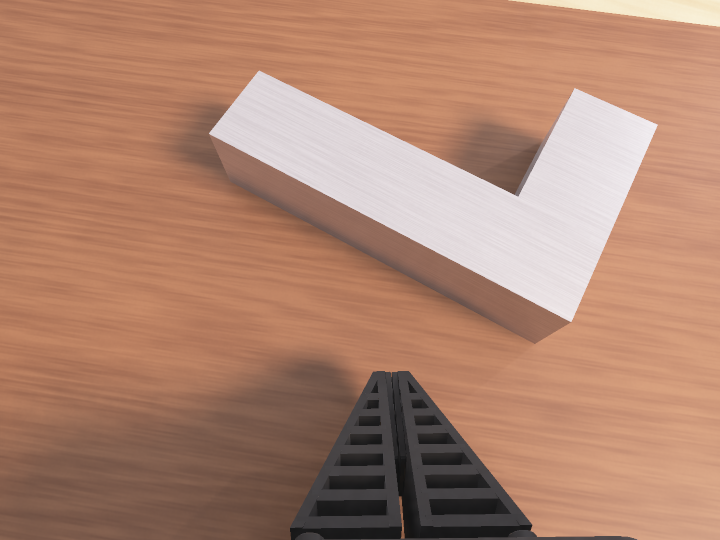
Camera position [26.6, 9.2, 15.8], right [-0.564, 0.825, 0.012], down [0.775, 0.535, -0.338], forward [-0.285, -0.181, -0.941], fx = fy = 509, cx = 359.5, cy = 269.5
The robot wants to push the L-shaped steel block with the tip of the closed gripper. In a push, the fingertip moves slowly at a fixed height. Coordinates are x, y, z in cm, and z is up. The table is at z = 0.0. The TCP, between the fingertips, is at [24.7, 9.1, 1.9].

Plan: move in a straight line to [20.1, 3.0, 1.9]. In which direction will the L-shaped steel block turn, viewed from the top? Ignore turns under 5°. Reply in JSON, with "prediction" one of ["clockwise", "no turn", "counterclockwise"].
{"prediction": "clockwise"}

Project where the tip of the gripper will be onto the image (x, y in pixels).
[309, 158]

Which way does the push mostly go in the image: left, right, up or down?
up

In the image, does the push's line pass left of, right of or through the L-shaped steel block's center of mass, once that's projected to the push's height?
Left of it

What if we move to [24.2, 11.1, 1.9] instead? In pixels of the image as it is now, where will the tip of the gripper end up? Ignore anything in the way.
[464, 419]

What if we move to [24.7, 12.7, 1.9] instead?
[508, 472]

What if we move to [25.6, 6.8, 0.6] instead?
[306, 374]
